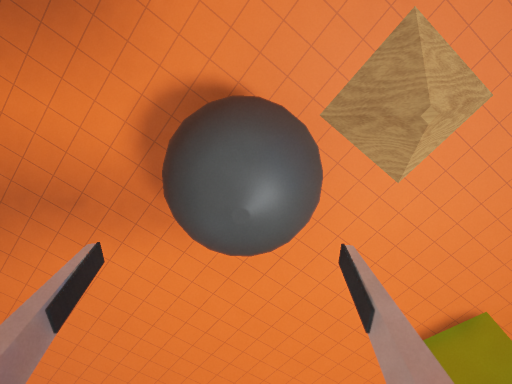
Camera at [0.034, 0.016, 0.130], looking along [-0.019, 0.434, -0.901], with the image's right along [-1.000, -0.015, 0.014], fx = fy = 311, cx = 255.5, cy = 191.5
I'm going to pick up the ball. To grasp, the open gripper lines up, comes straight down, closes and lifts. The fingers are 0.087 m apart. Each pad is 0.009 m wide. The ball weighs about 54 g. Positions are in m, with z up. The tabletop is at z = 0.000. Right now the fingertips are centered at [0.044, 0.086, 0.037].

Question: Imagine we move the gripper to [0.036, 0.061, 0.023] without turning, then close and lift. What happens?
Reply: It's held firmly, and lifts cleanly.
